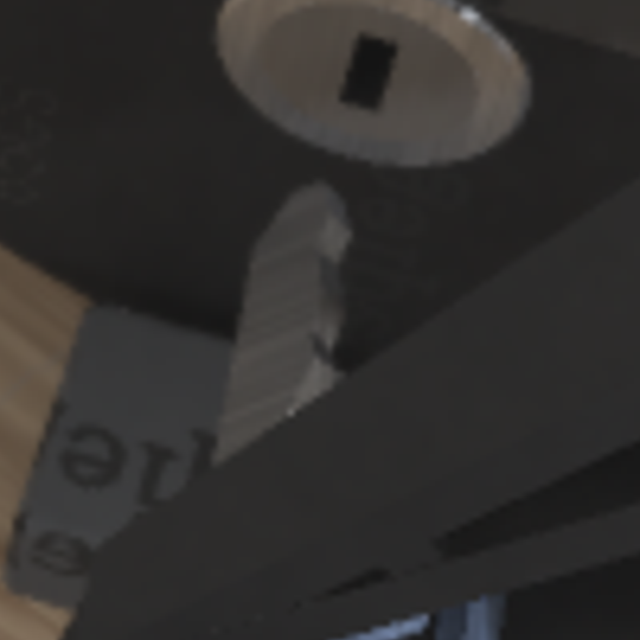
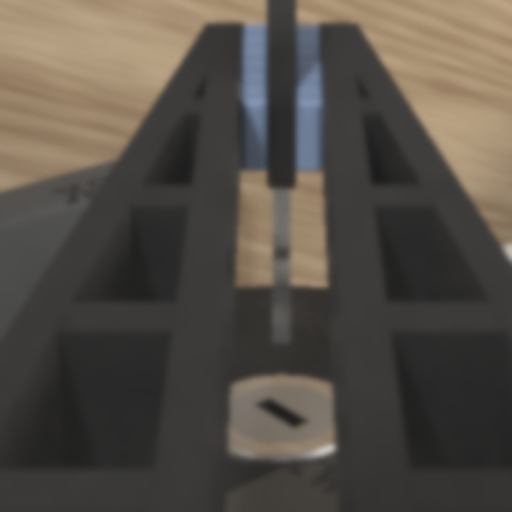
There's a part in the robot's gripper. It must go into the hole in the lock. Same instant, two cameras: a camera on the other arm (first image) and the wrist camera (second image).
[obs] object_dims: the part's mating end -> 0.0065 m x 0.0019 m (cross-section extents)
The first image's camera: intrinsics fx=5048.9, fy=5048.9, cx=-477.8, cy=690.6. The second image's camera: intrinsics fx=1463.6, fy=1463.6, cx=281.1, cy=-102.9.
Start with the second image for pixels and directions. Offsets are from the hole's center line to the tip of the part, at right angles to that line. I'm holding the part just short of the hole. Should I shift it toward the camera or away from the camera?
I should shift it toward the camera.
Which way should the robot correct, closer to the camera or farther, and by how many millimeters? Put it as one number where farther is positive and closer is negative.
-1 mm
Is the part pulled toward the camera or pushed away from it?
pushed
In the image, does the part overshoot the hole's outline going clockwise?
Yes.
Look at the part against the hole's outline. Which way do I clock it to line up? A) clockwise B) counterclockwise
B
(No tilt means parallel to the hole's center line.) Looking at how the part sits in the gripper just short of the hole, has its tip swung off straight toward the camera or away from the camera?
Its tip has swung 9.2° away from the camera.
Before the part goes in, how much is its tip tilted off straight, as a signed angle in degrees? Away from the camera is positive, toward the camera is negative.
+9.2°
